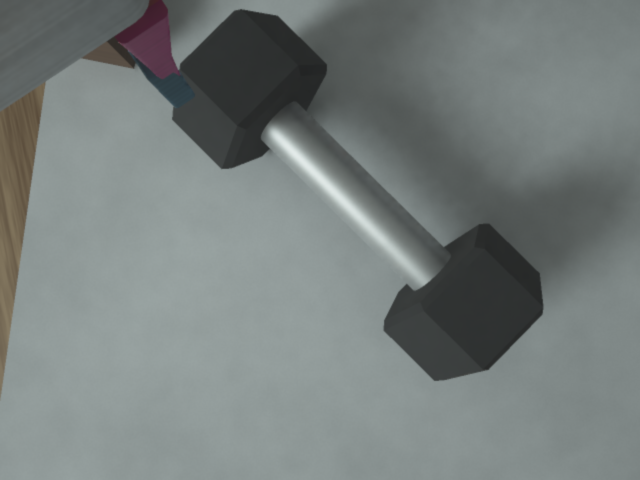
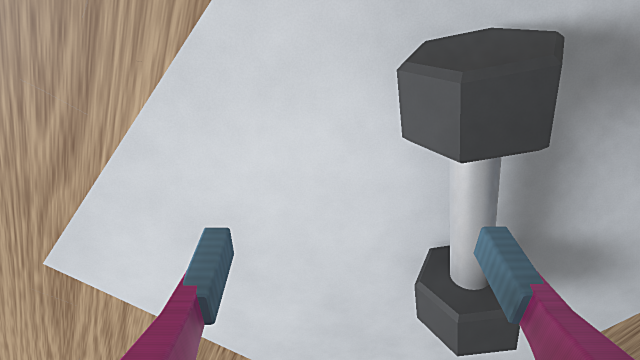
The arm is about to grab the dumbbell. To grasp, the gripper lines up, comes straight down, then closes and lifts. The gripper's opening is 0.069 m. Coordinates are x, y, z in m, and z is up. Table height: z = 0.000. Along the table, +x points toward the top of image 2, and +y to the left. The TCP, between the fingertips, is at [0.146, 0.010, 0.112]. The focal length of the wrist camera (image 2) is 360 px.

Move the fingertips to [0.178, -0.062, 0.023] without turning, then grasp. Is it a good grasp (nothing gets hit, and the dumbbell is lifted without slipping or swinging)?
No.
